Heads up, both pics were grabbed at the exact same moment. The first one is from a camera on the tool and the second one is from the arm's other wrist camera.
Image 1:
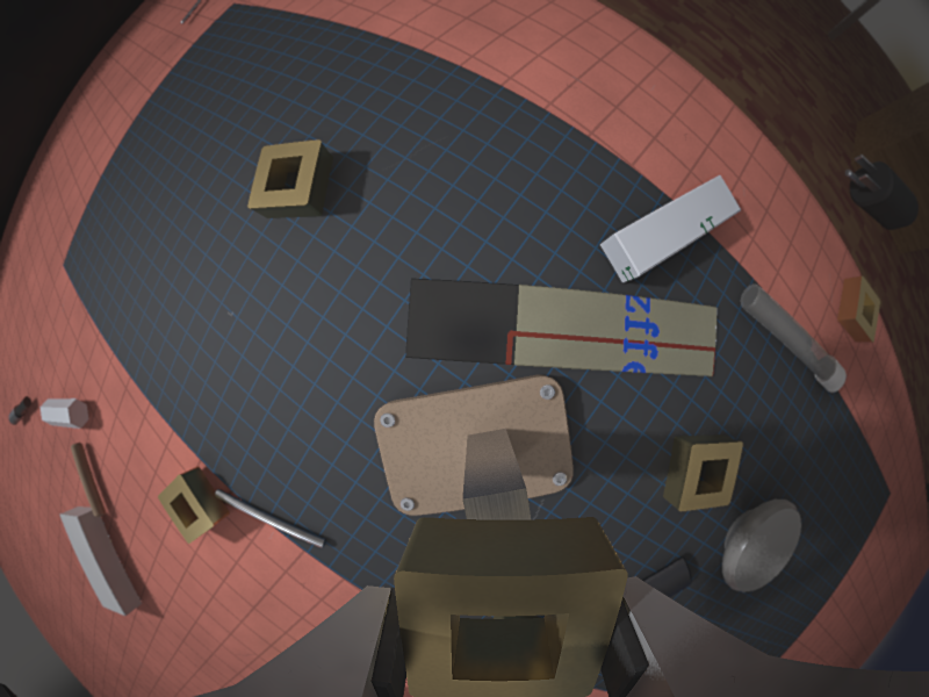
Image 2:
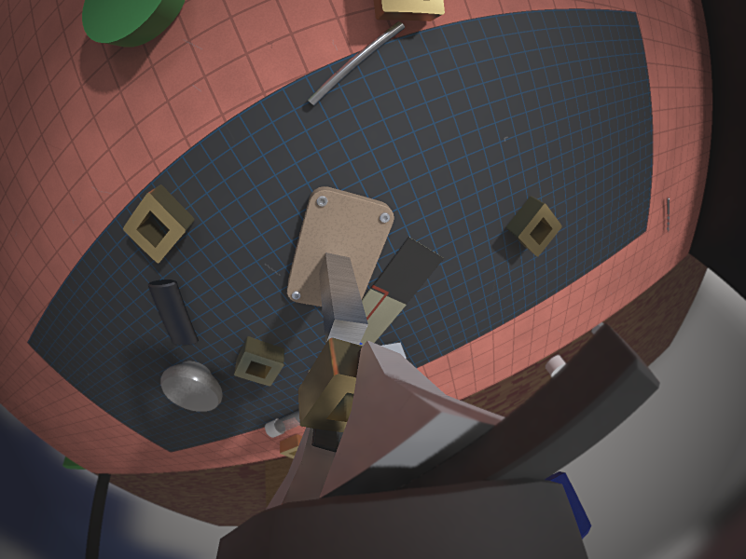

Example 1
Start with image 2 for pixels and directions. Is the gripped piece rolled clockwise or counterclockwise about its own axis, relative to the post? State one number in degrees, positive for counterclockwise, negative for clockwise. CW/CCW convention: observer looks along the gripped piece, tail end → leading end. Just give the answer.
-10.6

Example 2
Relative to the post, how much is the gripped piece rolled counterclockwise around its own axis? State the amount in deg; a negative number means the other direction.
-10.6

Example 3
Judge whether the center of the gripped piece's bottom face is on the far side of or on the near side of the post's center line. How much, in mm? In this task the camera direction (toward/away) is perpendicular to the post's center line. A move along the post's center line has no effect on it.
1.3 mm to the near side

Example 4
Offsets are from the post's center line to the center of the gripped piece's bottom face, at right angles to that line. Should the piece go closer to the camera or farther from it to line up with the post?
Farther

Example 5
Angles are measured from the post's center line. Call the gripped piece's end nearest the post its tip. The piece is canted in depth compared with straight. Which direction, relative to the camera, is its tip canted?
Away from the camera

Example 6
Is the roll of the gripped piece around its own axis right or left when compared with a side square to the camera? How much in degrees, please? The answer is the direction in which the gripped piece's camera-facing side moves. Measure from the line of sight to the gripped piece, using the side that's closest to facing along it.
34.6° right

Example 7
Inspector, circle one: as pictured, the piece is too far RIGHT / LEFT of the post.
Left

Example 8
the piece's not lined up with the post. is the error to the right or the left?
to the left

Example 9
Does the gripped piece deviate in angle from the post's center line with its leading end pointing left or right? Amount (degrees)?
0.9° left

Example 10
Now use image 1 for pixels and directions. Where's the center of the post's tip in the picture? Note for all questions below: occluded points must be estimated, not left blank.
[499, 521]

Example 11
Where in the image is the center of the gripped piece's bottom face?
[504, 589]

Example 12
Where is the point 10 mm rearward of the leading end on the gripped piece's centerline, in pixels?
[506, 632]

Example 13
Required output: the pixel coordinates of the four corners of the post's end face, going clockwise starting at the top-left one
[462, 499], [526, 488], [534, 541], [473, 551]

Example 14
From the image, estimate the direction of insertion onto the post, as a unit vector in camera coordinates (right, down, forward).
[0.03, -0.02, 1.00]

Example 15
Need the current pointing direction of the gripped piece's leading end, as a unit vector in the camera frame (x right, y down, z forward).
[0.07, -0.03, 1.00]

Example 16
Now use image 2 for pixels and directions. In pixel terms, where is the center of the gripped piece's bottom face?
[350, 375]

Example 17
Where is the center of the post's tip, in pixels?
[346, 334]

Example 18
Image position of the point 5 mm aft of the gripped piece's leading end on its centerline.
[352, 387]

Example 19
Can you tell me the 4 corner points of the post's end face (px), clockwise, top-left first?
[334, 319], [368, 324], [357, 348], [325, 344]

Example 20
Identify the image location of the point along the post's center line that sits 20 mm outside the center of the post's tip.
[354, 376]

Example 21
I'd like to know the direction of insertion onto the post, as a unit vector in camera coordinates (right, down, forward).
[-0.20, -0.55, 0.81]

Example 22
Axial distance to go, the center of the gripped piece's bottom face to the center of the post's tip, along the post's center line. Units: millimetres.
20.3 mm

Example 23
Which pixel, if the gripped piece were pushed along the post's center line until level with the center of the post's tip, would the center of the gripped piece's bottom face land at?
[342, 332]

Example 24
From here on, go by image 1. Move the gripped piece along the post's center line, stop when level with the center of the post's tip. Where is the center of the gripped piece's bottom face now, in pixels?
[497, 529]
